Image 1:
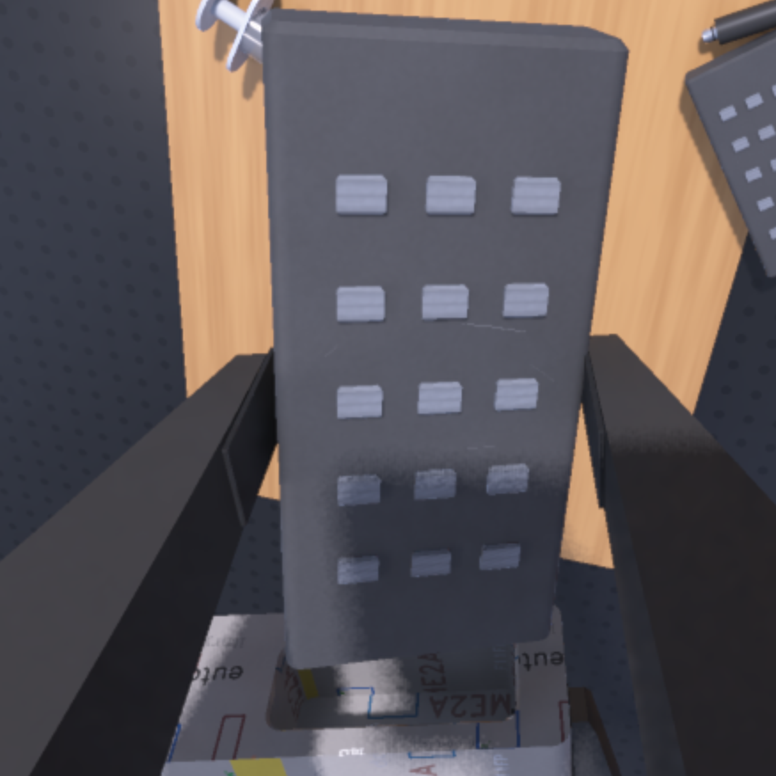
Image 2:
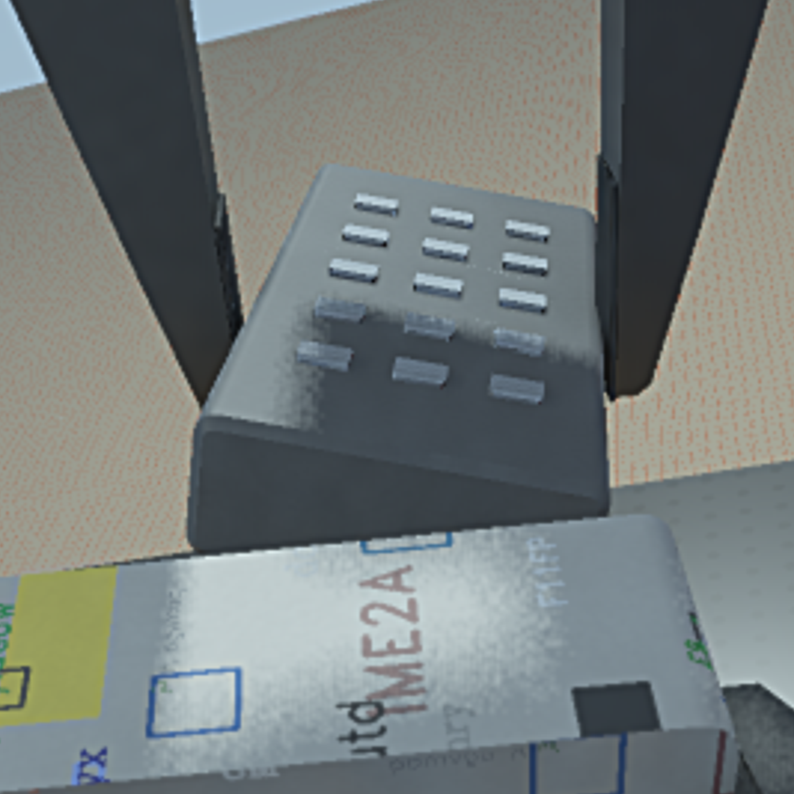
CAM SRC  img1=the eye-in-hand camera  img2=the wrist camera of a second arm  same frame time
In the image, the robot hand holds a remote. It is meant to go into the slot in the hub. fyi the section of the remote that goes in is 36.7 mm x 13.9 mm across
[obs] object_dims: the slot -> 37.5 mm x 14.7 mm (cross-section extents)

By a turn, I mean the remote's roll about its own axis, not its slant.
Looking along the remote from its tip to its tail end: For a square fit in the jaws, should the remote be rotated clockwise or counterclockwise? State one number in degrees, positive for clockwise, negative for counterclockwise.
-13.5
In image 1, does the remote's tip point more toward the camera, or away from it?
away
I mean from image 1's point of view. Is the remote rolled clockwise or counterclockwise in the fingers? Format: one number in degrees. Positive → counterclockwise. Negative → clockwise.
13.5
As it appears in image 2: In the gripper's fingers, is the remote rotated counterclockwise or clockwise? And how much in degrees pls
13.5° clockwise
